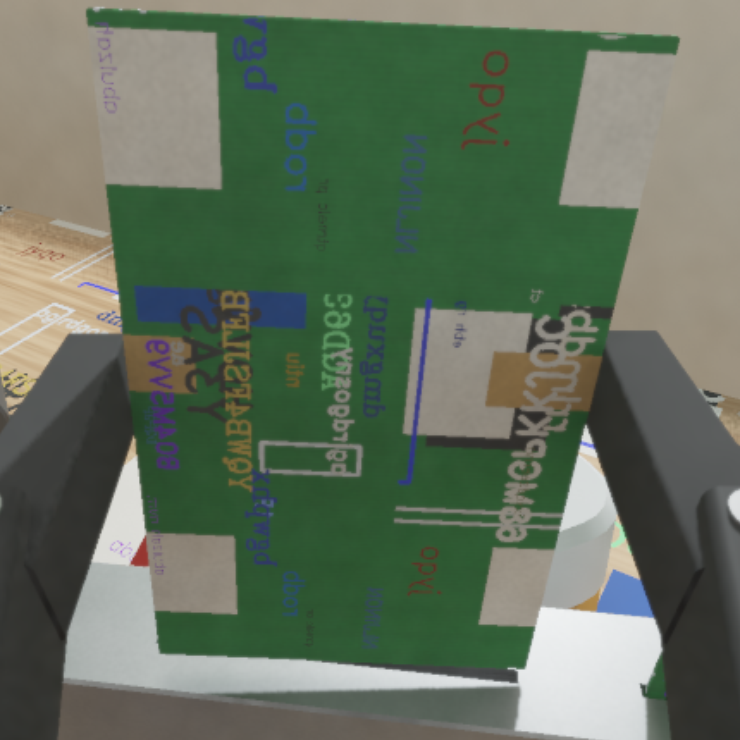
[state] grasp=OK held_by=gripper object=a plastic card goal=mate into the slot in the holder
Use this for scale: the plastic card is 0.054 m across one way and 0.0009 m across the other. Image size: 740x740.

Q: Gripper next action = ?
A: Swing the plastic card's back end 2 deg left and 7 deg closer to the camera, pivoting on its tip. Roll it 6 deg clockwise, as seen from its back end. Move the plastic card 1.3 mm left and 2.2 mm farther from the camera. Then guide it straight in.
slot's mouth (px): [333, 656]
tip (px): [342, 660]
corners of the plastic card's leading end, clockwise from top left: [170, 650], [514, 664], [515, 669], [168, 655]
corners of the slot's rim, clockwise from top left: [161, 631], [516, 669], [517, 683], [156, 643]
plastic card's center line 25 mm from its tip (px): [351, 531]
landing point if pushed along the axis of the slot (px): [342, 670]
